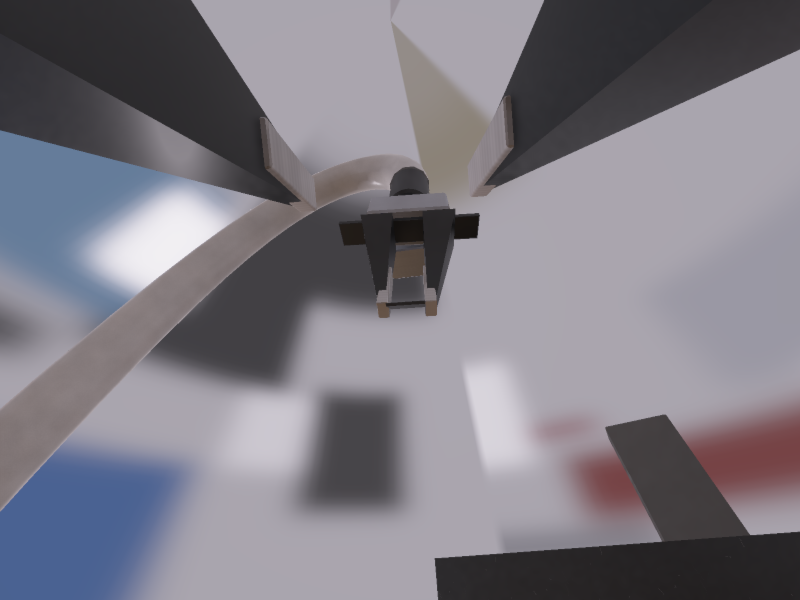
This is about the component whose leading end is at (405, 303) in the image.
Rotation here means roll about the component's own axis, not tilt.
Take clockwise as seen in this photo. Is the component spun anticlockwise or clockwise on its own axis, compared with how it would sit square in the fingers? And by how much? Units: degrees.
anticlockwise, 2°
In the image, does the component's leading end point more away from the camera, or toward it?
toward
